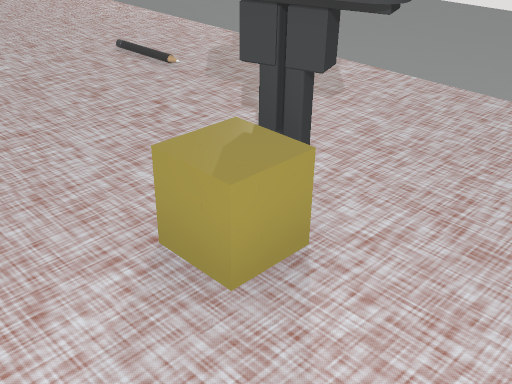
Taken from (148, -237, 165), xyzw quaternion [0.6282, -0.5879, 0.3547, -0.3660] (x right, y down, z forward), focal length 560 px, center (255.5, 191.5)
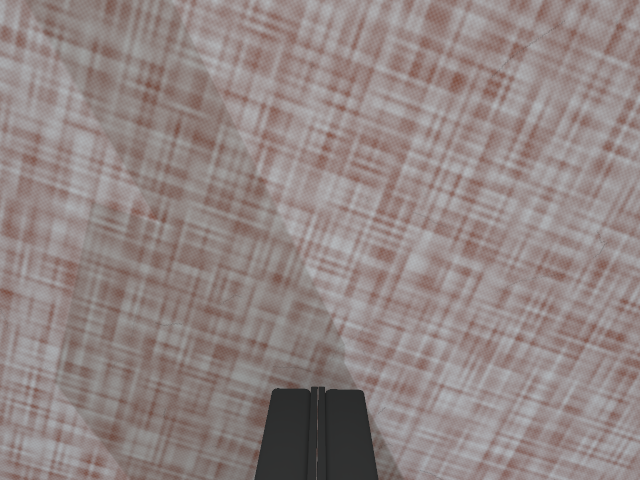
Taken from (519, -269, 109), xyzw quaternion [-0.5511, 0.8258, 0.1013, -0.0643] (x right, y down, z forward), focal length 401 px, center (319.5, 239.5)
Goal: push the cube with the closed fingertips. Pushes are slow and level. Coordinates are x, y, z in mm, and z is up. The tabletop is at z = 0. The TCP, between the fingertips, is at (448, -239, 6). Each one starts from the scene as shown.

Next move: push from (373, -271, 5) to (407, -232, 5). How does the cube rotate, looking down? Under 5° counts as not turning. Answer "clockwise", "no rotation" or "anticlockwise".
anticlockwise

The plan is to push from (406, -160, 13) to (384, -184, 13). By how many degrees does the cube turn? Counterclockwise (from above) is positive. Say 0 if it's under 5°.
25

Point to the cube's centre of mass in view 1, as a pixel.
(233, 197)
